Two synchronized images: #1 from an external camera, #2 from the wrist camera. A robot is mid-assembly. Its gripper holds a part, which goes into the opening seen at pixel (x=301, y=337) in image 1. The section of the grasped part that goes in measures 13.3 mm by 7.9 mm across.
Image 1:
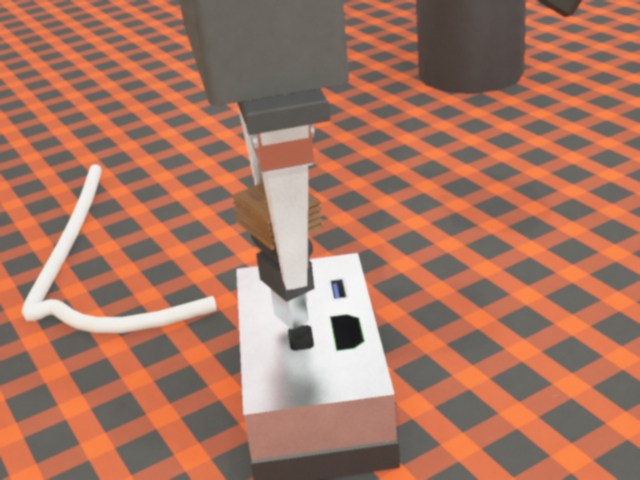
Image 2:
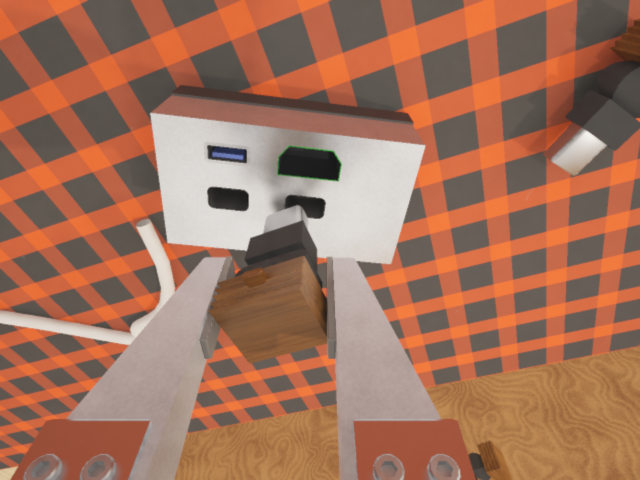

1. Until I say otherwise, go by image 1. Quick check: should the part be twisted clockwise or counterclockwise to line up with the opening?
clockwise
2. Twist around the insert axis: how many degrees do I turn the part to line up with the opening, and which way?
28.2°, clockwise
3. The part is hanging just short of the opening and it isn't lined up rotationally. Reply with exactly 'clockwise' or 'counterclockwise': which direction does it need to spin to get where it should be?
clockwise
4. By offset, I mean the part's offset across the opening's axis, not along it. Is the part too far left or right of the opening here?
left
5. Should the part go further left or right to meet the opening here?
right
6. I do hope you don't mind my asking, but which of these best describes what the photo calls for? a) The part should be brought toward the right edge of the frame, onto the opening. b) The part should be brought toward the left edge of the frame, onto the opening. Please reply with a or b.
a
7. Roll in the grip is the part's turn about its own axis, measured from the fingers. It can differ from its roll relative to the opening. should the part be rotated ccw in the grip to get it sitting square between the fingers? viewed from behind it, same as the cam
no
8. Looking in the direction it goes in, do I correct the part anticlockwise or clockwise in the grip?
clockwise
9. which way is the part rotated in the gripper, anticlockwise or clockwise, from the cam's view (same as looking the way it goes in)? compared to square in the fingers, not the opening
anticlockwise
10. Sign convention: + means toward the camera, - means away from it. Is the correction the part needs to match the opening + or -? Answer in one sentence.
The correction is +.
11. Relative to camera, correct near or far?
Near
